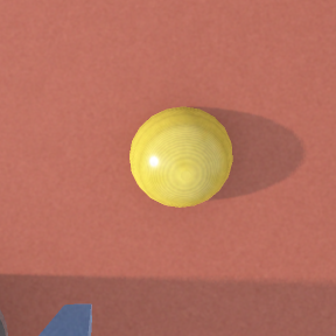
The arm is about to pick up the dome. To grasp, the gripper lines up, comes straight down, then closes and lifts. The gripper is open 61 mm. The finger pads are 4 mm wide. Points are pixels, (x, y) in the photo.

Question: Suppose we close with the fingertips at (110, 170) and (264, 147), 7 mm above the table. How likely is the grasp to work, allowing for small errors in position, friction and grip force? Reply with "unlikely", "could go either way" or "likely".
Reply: could go either way
